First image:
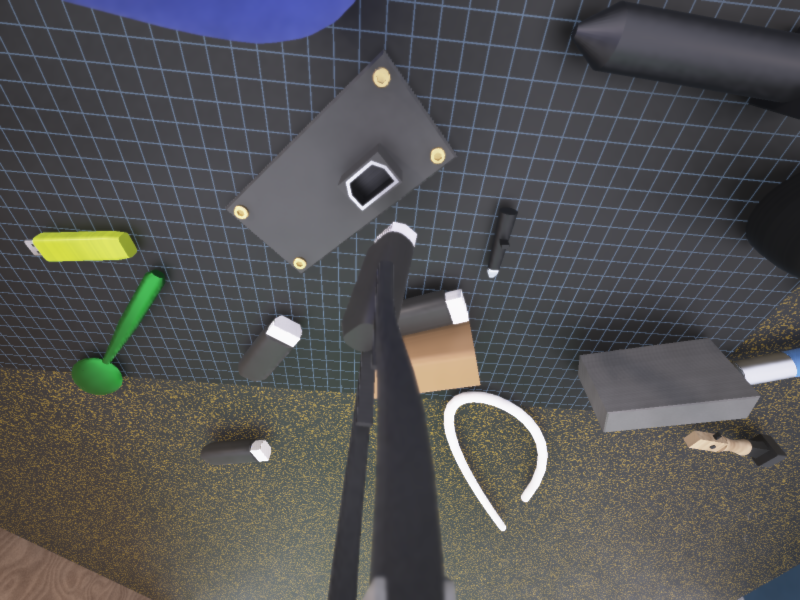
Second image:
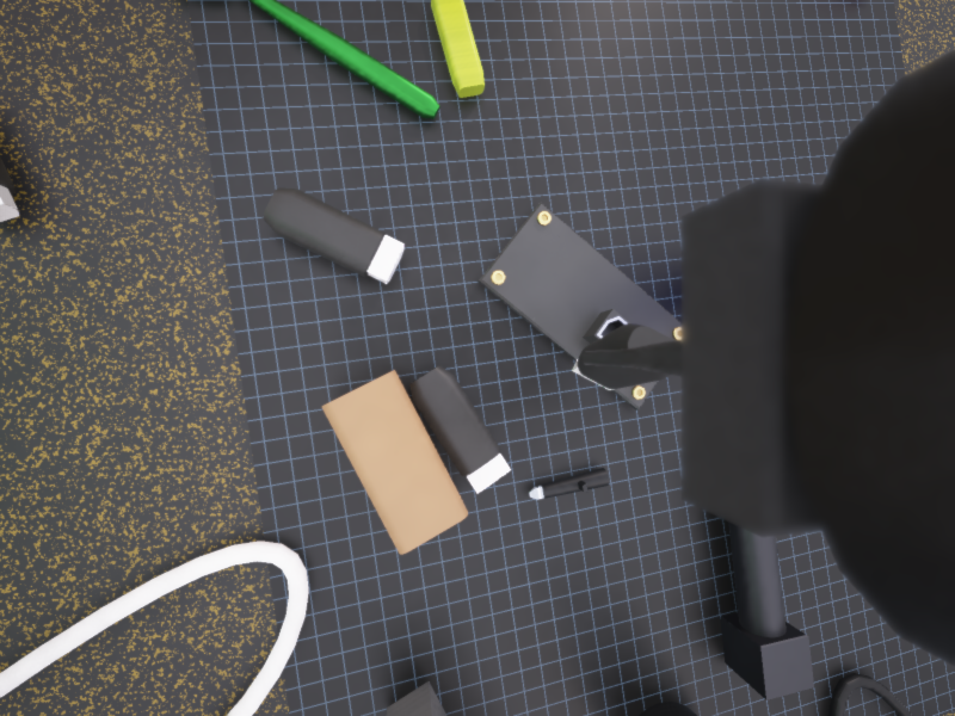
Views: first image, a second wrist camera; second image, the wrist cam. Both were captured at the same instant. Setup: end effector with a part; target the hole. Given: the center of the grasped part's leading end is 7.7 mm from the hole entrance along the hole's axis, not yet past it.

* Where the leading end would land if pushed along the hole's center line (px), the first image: [394, 228]
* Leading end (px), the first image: [394, 237]
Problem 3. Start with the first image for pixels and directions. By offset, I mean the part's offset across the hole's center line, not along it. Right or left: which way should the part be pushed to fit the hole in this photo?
It should be pushed to the left.
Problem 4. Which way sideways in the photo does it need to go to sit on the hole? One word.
left
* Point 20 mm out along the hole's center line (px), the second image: [650, 332]
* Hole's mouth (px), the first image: [369, 184]
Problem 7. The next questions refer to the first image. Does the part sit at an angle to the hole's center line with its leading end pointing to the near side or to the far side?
Near side
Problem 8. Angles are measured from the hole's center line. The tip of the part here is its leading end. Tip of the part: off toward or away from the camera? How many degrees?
Toward, 7°
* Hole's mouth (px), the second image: [622, 337]
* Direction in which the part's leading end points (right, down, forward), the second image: [-0.04, 0.14, 0.99]
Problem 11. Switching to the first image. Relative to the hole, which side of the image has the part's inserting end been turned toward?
Right
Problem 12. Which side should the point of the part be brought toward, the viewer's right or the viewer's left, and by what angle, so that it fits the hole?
The viewer's left, 7°
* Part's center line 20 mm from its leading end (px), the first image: [384, 271]
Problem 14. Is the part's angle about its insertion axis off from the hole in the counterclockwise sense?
Yes.
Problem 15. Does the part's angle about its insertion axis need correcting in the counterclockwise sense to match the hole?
No.
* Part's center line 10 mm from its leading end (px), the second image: [604, 366]
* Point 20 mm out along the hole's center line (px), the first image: [364, 207]
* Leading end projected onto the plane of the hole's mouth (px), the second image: [587, 369]
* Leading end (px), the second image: [595, 369]
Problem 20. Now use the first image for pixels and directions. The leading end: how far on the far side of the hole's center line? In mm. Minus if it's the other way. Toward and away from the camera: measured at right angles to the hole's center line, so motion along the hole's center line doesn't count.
16.2
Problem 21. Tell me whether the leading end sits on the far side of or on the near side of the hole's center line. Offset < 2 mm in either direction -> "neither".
Far side
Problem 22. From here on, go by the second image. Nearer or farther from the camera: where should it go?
farther
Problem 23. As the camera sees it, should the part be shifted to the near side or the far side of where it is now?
the far side
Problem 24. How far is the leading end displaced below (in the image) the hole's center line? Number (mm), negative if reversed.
11.6
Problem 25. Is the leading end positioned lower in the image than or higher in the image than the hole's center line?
Lower
